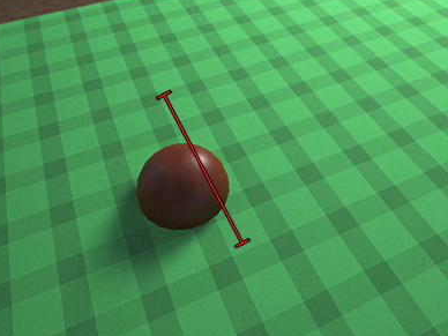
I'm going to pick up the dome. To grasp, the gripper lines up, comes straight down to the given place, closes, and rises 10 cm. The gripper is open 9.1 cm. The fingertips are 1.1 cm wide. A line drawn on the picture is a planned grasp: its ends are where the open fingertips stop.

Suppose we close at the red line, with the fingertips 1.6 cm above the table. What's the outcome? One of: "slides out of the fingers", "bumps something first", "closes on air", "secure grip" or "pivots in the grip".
slides out of the fingers
